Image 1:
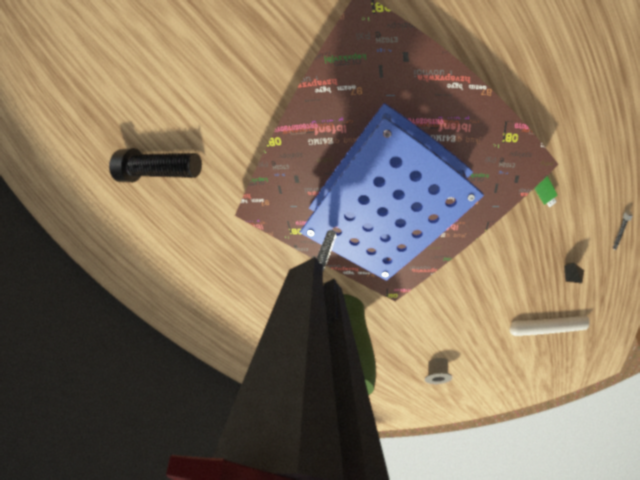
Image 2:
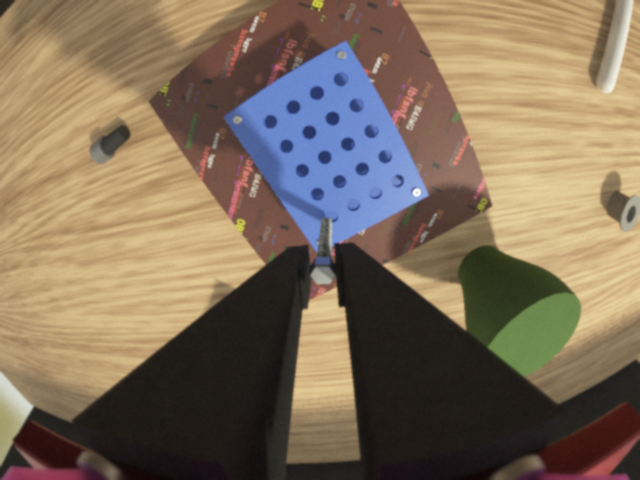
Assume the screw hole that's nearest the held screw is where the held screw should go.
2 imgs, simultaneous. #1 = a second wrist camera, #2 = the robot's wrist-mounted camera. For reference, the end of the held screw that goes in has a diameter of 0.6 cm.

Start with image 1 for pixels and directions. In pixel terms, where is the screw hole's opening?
[336, 231]
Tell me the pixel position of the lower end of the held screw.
[331, 233]
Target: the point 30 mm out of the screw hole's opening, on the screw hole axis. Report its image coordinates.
[328, 268]
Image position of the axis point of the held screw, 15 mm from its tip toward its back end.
[325, 250]
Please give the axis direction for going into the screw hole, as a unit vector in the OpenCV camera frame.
[0.18, -0.64, 0.74]
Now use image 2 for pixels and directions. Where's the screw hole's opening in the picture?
[331, 216]
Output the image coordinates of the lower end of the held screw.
[326, 222]
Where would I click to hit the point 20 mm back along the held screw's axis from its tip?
[324, 242]
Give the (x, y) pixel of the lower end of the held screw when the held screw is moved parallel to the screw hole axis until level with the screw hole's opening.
[326, 219]
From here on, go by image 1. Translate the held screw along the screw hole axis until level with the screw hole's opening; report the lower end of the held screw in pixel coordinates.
[332, 229]
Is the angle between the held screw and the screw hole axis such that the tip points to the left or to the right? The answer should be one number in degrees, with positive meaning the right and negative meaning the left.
4
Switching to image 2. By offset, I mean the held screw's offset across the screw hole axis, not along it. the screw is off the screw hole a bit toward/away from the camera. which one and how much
away, 1 mm
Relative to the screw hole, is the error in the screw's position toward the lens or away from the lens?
Away from the lens
